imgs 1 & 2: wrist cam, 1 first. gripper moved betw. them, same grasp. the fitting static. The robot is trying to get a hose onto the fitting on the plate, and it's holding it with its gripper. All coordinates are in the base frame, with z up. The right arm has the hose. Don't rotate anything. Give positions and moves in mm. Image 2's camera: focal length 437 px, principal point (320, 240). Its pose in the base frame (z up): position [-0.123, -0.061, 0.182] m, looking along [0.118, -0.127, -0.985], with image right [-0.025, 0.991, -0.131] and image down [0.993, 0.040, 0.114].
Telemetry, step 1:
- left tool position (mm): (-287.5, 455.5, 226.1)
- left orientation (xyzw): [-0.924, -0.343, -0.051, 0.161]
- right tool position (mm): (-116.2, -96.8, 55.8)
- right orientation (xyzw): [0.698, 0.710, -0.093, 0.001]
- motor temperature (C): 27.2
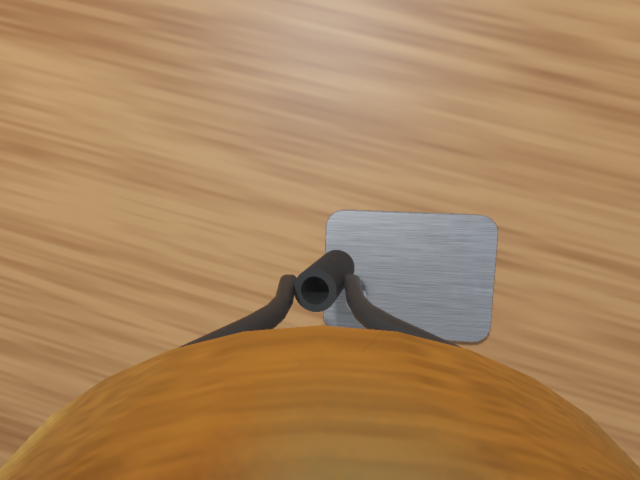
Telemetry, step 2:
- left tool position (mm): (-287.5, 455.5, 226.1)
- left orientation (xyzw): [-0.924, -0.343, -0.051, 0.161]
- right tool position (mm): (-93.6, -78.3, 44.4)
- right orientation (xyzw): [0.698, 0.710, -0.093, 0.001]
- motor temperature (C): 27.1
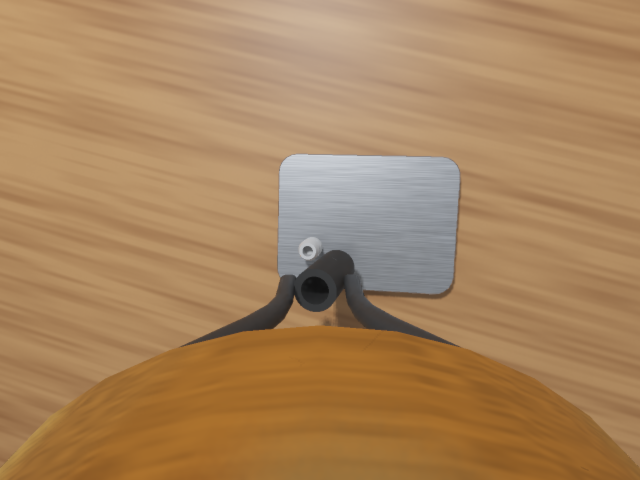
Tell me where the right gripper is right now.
(-93.6, -78.3, 44.4)
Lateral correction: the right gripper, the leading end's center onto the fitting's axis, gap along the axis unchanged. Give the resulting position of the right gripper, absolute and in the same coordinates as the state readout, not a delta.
(-98.8, -90.0, 44.4)
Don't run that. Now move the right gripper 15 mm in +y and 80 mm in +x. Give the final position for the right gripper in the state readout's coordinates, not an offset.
(-13.6, -63.3, 44.4)
